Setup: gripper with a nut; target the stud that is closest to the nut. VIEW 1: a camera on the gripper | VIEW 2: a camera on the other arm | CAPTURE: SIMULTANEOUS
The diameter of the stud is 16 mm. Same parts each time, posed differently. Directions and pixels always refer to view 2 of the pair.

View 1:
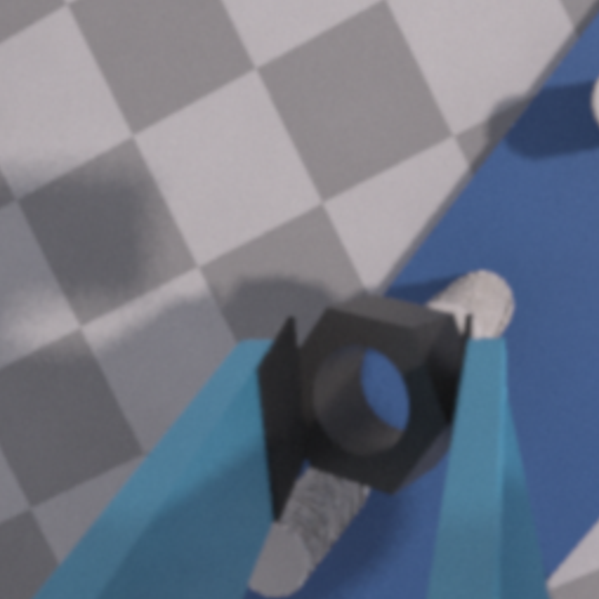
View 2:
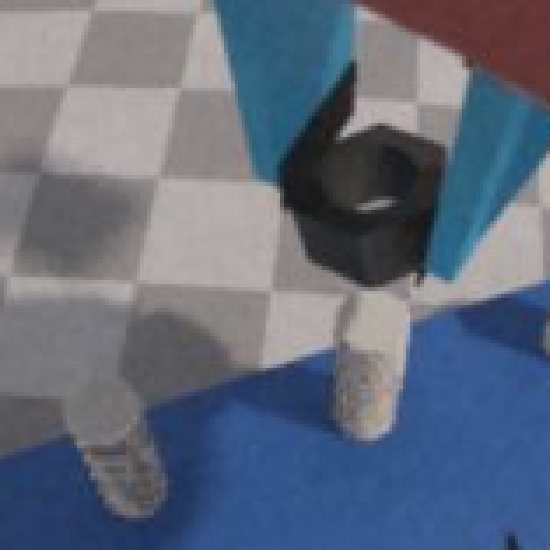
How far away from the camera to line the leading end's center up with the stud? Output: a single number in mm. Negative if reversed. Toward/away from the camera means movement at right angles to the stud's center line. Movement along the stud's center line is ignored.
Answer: 0
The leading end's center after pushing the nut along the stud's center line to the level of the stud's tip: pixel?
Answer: (374, 318)
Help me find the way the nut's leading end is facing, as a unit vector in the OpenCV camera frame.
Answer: [0.24, 0.53, 0.81]
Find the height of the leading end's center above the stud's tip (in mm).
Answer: 30 mm

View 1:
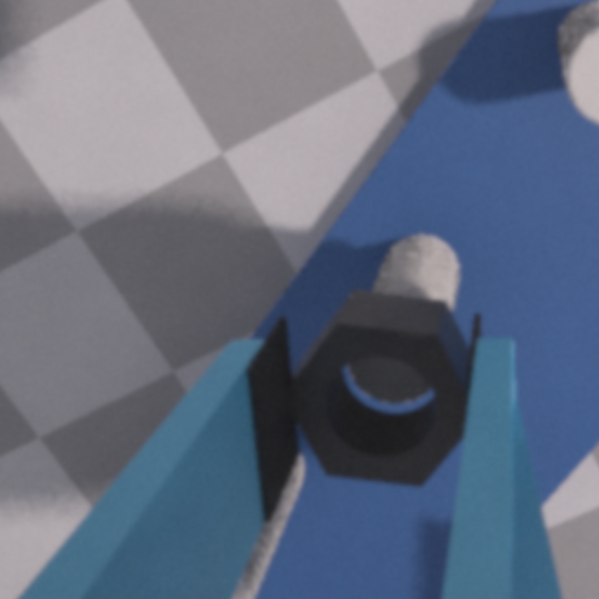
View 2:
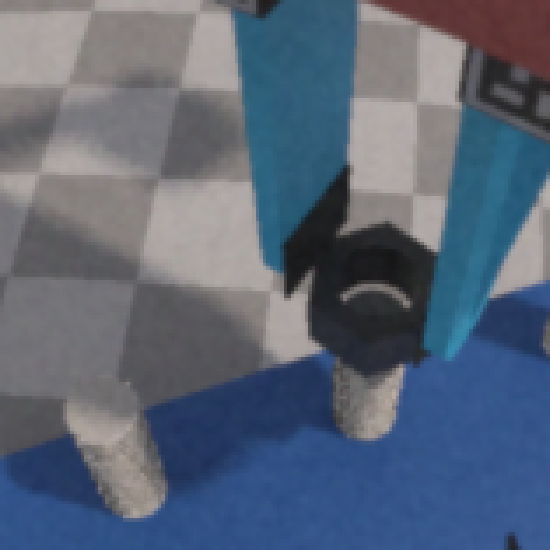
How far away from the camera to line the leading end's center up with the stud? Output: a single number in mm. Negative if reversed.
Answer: 0
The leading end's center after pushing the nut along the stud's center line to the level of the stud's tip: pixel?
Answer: (374, 319)
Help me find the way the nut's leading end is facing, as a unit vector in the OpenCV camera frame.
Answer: [0.02, 0.41, 0.91]
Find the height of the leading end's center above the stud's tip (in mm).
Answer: 1 mm

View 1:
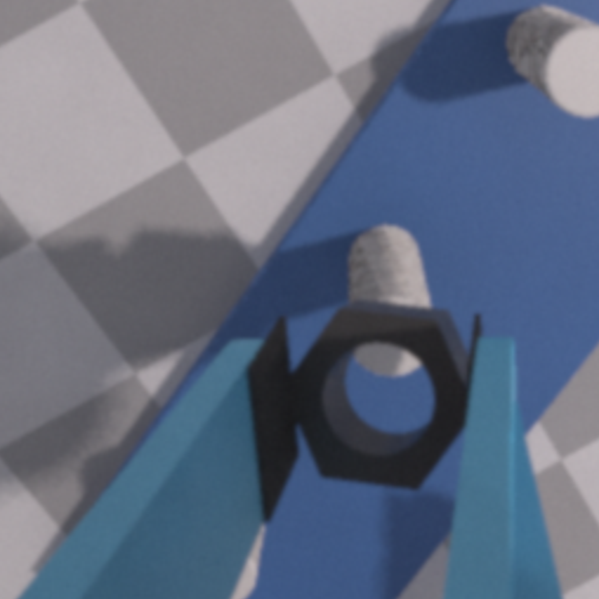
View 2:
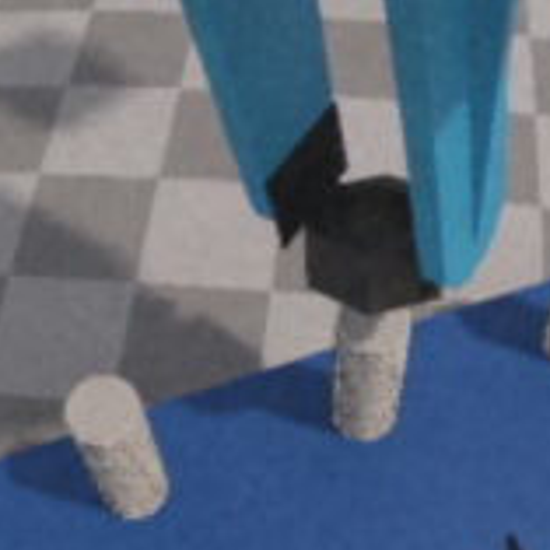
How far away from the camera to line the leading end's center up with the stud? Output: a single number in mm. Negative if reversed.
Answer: 0
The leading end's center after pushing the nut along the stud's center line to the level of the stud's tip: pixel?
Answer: (373, 319)
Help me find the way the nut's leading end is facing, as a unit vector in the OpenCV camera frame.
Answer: [0.05, 0.71, 0.71]
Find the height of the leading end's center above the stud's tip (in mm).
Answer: 18 mm

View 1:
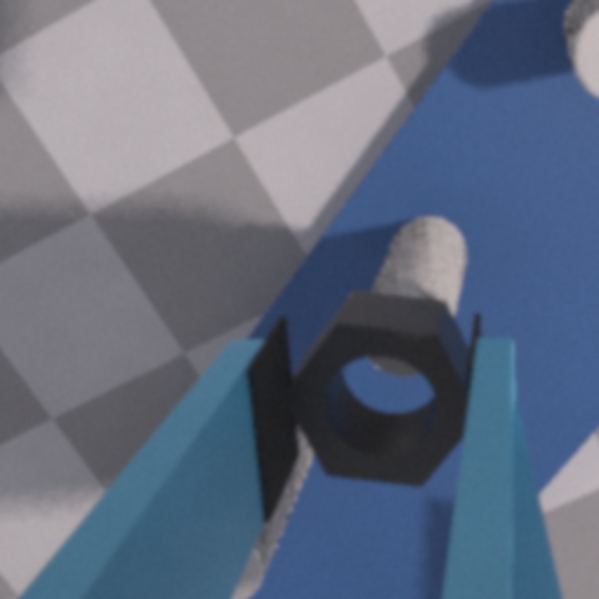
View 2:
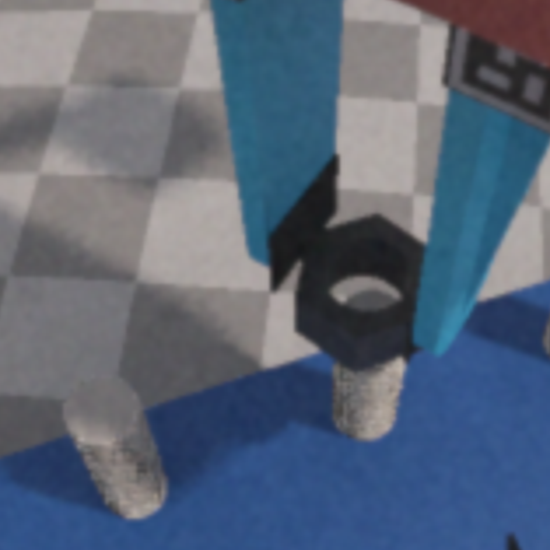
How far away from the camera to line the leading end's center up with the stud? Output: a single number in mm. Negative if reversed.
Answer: 2
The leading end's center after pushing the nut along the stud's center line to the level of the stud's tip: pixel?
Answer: (362, 326)
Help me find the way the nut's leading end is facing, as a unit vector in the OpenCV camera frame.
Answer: [0.01, 0.41, 0.91]
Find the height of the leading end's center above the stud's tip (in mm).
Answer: 6 mm

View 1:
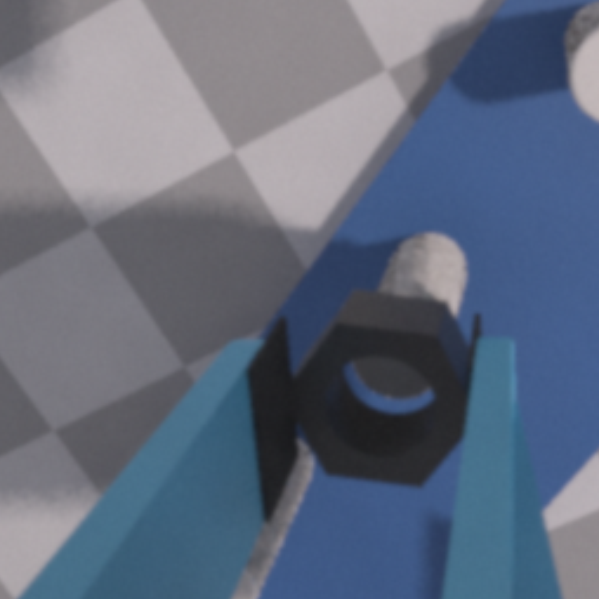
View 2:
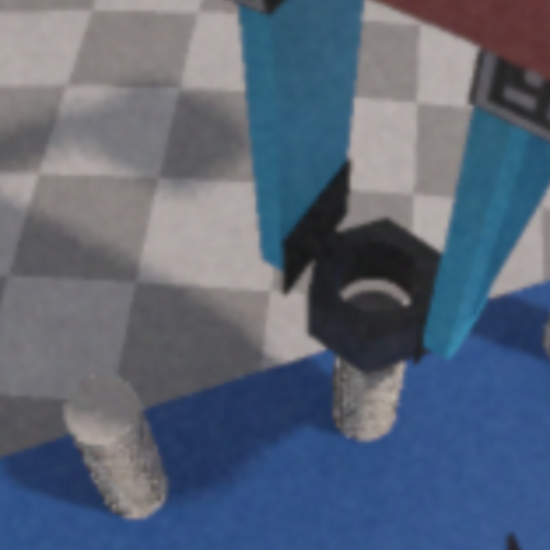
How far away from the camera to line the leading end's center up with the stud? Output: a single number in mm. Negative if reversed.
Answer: 0
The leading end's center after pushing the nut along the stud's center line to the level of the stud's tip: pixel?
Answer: (373, 319)
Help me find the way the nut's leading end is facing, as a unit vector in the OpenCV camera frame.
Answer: [0.01, 0.41, 0.91]
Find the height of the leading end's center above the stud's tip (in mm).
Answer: 3 mm

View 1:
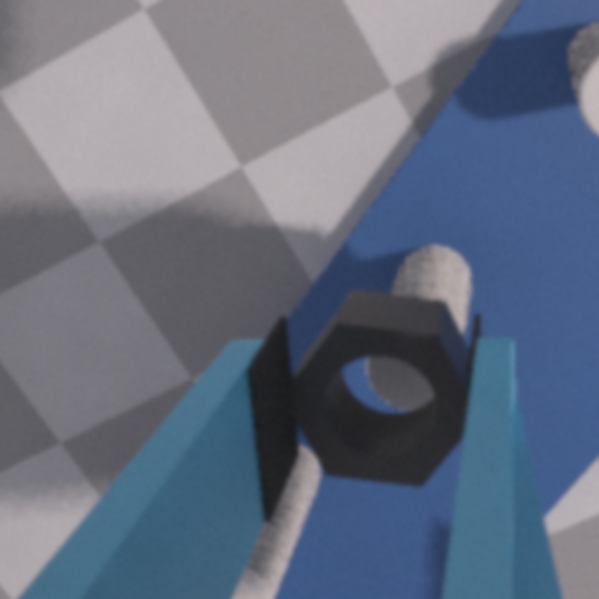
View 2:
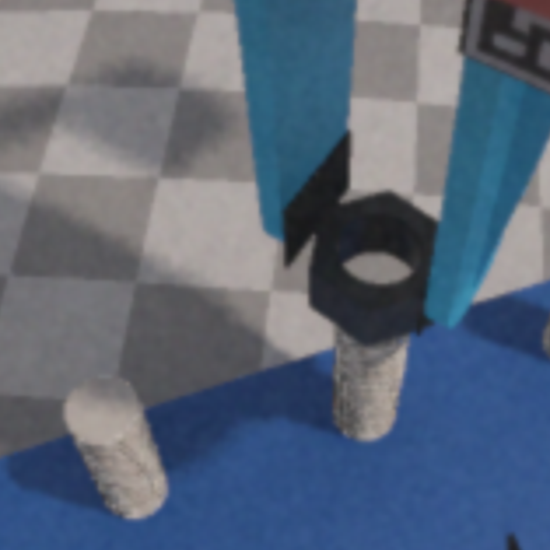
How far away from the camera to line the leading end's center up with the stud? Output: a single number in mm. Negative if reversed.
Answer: -4
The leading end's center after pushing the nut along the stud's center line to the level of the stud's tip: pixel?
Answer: (374, 302)
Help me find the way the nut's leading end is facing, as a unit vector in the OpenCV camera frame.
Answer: [0.01, 0.41, 0.91]
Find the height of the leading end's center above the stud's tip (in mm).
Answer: 6 mm
